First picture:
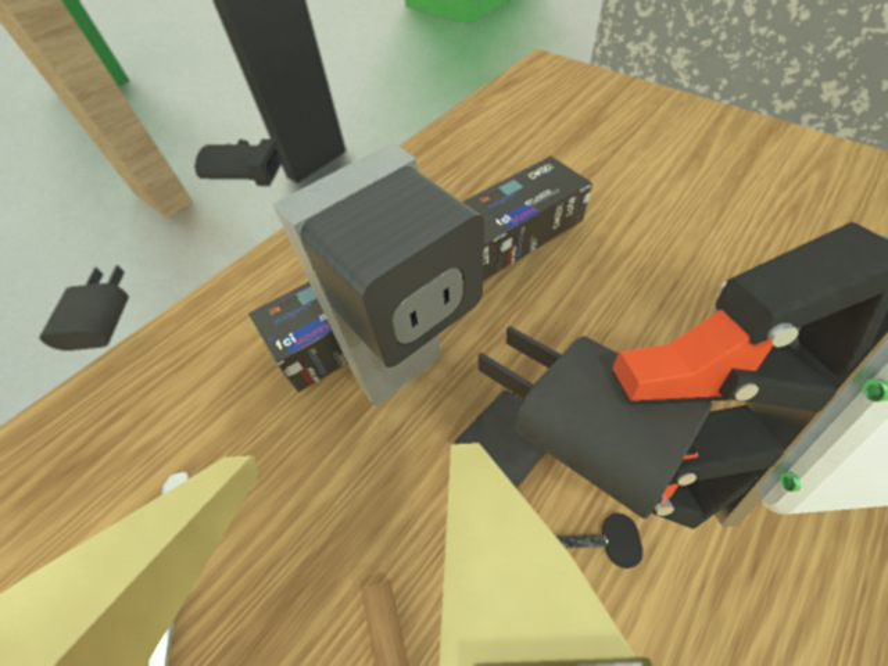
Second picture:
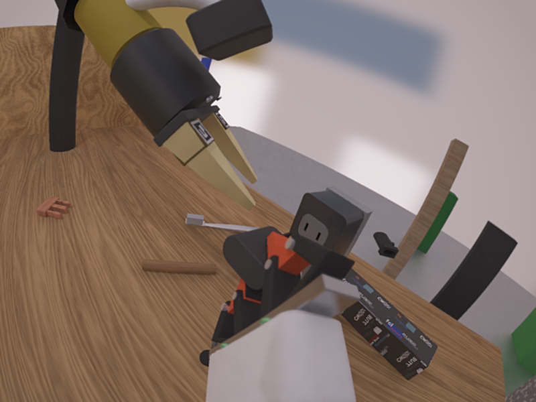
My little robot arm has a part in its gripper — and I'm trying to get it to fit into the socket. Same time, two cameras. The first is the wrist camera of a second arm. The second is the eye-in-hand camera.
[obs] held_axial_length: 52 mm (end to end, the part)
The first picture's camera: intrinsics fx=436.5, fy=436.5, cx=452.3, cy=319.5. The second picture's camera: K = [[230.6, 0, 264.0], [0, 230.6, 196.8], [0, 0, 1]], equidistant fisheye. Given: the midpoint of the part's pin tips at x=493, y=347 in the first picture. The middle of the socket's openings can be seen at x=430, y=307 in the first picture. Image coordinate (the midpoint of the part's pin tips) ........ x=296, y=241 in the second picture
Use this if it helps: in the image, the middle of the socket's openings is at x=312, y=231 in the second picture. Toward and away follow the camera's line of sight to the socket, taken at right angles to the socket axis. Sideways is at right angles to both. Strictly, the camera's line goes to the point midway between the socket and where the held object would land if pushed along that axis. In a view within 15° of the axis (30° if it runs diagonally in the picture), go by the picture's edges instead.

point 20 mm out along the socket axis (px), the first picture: x=476, y=349
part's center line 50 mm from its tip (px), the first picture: x=672, y=453
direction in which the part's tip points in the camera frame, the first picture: [-0.75, -0.44, 0.50]
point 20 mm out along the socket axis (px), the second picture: x=294, y=237
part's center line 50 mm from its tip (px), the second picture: x=245, y=261
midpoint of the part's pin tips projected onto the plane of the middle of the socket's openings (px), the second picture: x=315, y=234
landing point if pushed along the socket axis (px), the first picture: x=440, y=300
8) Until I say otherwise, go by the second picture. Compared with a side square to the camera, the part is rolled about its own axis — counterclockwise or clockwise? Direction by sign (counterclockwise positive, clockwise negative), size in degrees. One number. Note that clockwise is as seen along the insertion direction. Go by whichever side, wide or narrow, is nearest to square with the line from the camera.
29
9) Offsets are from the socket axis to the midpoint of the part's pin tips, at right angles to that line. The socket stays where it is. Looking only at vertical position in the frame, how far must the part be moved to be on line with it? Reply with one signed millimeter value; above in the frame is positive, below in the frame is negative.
+3.0 mm
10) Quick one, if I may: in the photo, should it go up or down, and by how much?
Up, 3.0 mm
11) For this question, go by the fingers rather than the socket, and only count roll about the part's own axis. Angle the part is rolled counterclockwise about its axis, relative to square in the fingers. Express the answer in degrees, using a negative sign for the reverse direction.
10
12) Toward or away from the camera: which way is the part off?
Toward the camera
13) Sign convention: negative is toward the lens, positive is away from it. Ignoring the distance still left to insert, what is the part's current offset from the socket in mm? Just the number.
-2.5
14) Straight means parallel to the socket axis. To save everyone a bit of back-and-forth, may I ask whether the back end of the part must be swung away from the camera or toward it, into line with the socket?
Away
